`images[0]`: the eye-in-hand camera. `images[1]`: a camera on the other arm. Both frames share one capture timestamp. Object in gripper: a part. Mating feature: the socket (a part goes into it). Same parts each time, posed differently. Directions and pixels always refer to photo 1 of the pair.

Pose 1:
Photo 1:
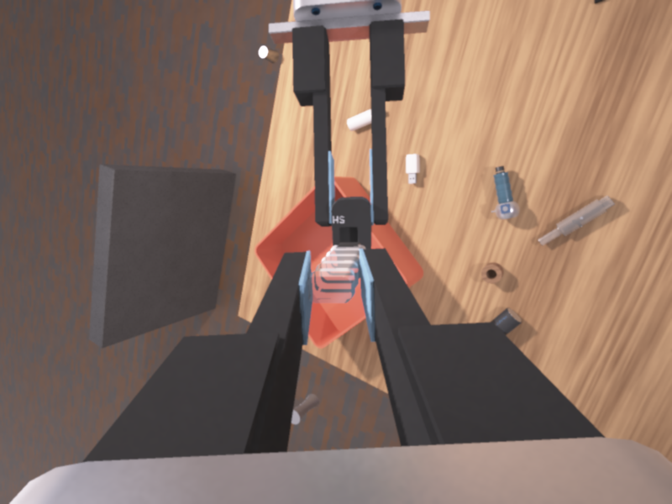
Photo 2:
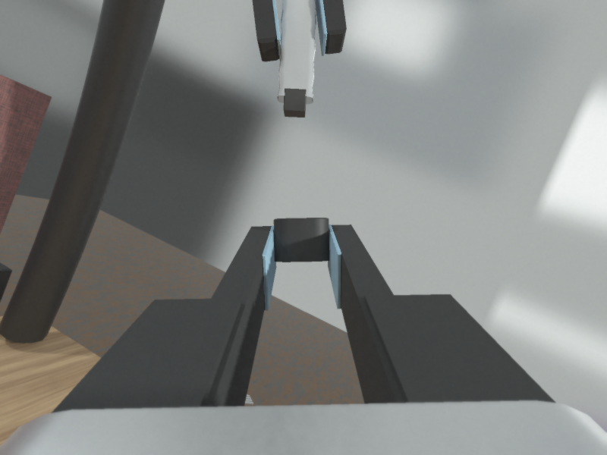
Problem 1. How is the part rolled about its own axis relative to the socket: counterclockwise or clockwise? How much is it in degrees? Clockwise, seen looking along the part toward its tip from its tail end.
0 degrees
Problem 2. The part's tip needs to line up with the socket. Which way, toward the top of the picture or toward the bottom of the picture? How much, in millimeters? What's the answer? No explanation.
0.8 mm down

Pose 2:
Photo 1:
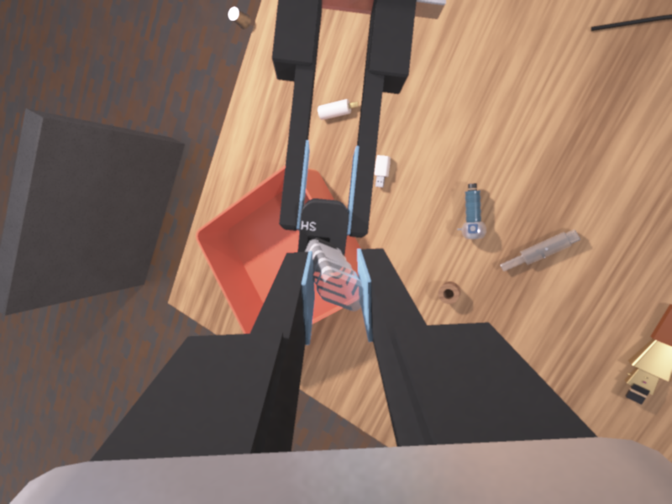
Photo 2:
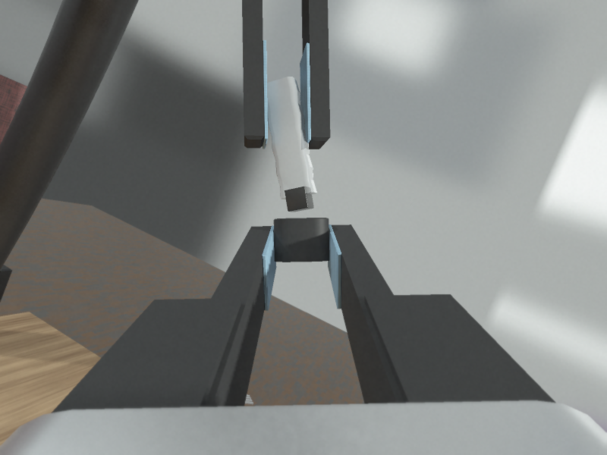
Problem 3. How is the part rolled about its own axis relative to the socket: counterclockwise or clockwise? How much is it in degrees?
18 degrees clockwise
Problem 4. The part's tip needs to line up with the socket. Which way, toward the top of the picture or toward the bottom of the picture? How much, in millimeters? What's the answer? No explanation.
0.3 mm up

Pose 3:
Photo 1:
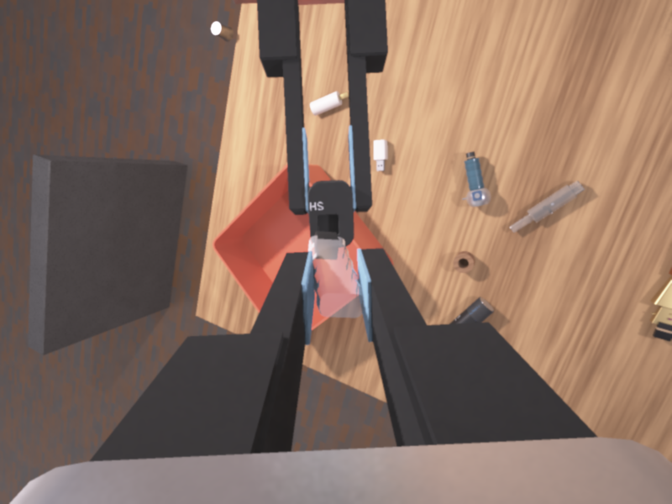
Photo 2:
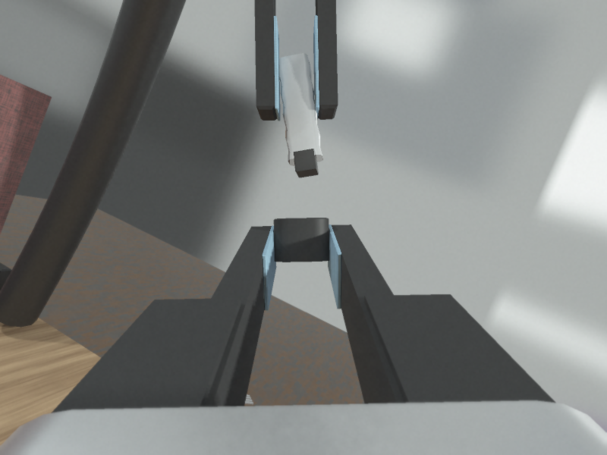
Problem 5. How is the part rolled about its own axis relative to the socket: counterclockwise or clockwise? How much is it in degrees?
8 degrees clockwise
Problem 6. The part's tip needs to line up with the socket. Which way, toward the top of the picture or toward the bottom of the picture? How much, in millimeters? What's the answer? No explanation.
3.8 mm up

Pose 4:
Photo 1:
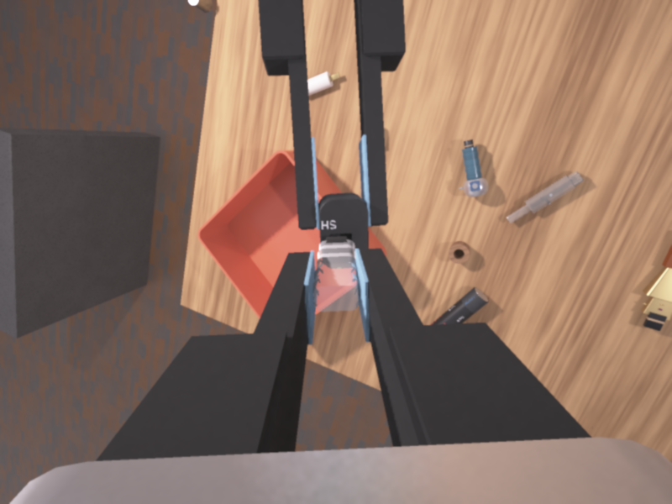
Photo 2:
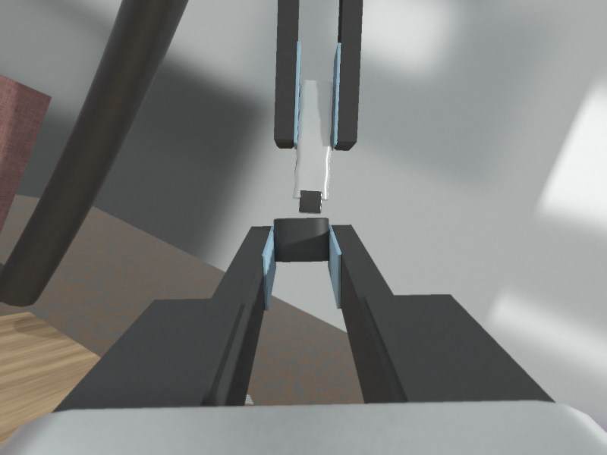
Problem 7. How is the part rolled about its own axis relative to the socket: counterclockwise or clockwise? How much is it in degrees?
0 degrees
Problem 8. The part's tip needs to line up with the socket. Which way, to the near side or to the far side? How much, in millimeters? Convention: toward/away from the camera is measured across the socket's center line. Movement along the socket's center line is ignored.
0.6 mm to the far side

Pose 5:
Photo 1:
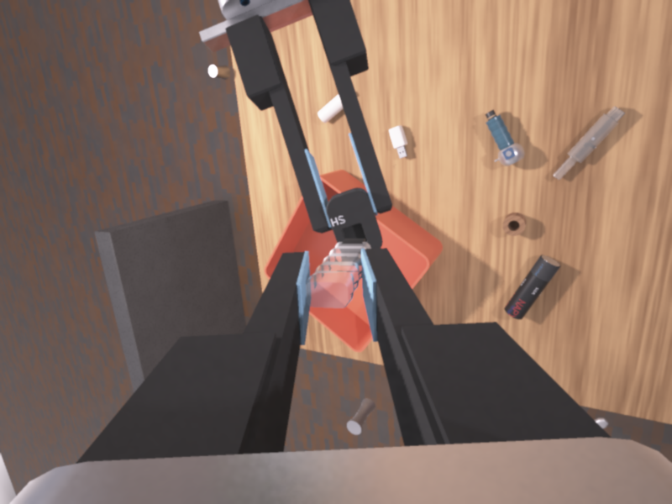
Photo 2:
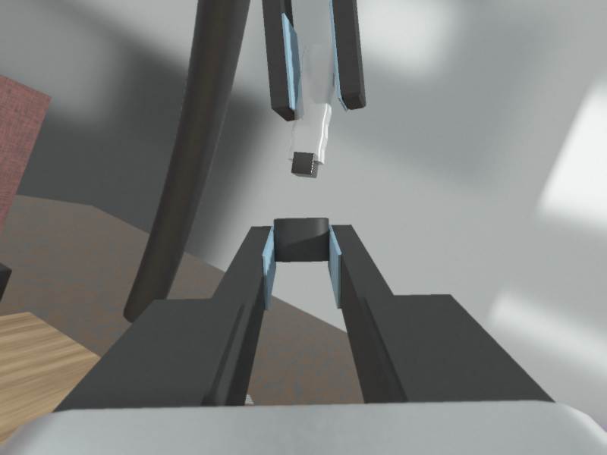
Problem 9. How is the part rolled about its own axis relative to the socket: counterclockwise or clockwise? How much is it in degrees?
17 degrees clockwise
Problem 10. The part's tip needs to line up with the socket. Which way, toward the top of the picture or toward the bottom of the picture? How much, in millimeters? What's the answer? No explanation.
1.8 mm up

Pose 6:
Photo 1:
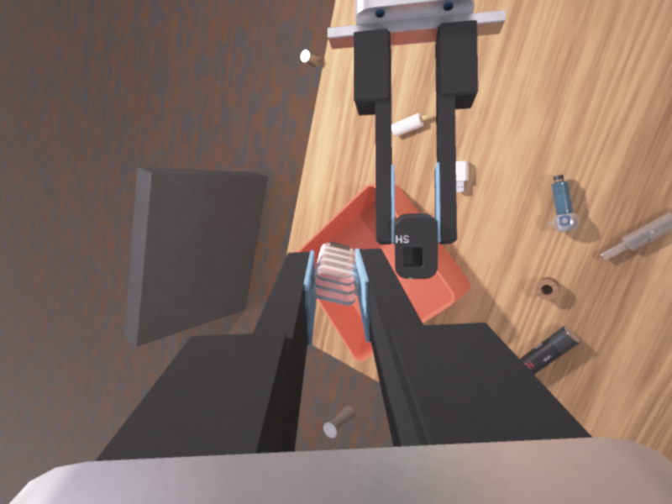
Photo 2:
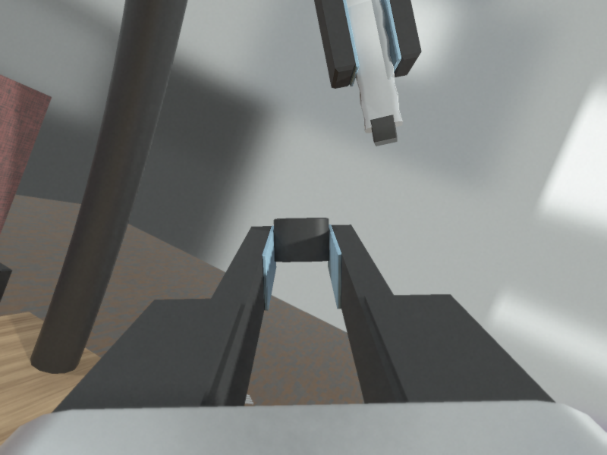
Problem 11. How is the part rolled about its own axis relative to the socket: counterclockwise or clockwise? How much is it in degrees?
16 degrees clockwise
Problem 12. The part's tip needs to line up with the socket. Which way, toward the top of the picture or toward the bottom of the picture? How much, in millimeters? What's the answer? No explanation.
7.4 mm down
